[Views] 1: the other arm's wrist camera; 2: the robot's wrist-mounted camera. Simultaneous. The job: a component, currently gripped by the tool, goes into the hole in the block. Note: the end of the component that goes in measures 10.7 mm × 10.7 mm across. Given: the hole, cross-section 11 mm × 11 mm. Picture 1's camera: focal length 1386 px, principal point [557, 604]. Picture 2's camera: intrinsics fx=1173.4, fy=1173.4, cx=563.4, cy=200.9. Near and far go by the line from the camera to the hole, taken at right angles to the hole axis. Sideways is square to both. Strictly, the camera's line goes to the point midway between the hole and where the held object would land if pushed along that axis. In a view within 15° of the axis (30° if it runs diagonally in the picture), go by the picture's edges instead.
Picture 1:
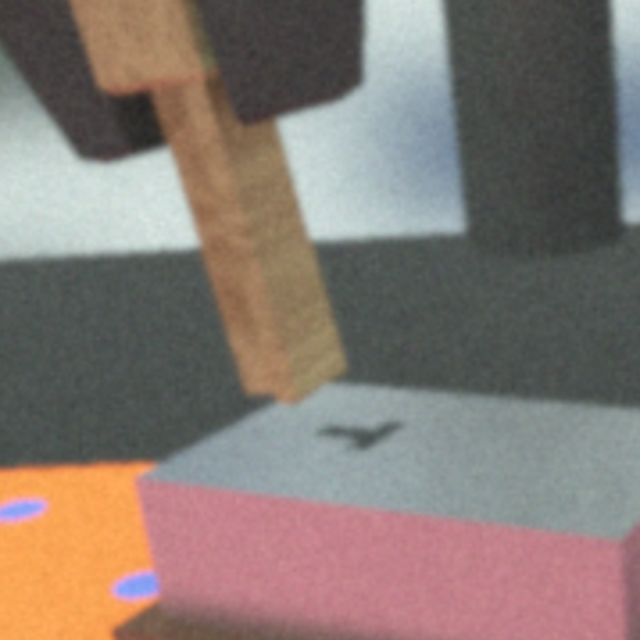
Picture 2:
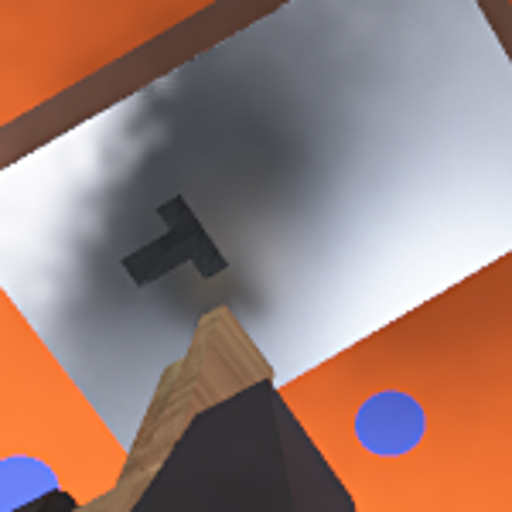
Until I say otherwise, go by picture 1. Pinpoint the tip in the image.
[289, 386]

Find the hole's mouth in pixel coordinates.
[353, 433]

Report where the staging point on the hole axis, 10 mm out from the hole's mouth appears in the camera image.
[343, 362]

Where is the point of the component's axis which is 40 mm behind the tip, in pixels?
[189, 55]

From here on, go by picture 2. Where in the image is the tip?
[212, 359]

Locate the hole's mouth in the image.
[167, 252]

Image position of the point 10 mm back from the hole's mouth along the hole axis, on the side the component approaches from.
[152, 274]

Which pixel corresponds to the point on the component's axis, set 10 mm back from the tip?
[198, 400]

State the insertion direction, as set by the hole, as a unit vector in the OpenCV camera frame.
[-0.15, -0.22, 0.96]

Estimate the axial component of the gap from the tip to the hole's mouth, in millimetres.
10.5 mm

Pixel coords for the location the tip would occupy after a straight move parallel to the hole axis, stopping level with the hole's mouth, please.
[223, 331]

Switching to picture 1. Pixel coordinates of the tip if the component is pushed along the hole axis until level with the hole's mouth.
[302, 464]

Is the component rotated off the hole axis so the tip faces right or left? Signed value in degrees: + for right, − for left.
+7.4

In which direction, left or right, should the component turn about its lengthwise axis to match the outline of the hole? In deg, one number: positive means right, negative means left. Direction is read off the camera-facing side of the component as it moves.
0.0

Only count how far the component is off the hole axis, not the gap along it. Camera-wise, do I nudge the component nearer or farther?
farther

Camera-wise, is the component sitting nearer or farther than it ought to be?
nearer

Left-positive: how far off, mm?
7.4 mm

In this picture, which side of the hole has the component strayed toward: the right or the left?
It has strayed toward the left.

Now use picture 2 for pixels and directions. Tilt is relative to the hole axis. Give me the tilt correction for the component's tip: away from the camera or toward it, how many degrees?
Away from the camera, 7.2°

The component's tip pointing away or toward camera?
toward
